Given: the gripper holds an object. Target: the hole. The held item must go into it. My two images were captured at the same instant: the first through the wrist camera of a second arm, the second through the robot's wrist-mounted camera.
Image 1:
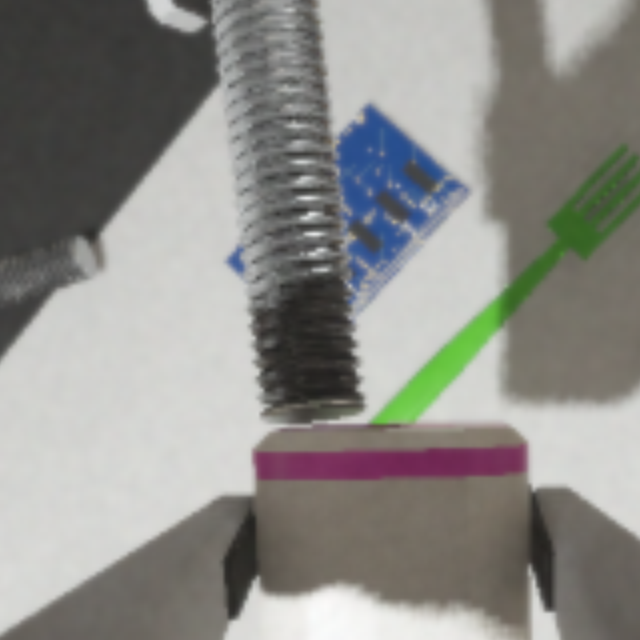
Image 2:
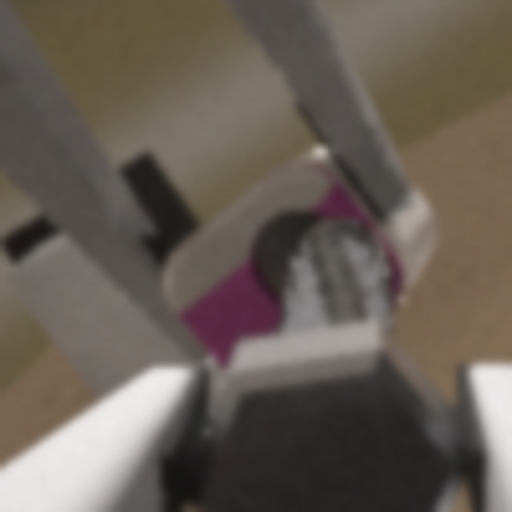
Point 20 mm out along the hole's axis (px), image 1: (345, 281)
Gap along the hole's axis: 2 mm

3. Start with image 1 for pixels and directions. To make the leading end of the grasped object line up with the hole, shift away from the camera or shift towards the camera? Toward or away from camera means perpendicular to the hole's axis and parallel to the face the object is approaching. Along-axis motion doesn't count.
Towards
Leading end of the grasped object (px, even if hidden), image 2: (340, 264)
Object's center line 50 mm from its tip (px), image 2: (334, 360)
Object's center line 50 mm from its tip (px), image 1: (274, 78)

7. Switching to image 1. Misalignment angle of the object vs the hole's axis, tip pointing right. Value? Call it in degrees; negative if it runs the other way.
5
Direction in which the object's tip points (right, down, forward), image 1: [0.12, 0.99, -0.05]

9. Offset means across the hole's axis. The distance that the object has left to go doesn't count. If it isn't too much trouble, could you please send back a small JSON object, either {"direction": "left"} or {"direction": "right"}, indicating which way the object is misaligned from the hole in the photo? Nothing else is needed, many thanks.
{"direction": "left"}
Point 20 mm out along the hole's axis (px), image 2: (272, 285)

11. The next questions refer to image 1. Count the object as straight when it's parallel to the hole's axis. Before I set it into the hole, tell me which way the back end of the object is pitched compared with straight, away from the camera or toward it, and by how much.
Away from the camera by 9°

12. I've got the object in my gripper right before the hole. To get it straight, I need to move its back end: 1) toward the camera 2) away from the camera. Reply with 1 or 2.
1
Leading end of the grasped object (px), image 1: (314, 416)
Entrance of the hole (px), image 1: (349, 427)
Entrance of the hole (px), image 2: (301, 261)
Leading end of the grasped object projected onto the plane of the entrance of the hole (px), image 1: (314, 427)
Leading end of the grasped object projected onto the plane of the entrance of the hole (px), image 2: (342, 262)
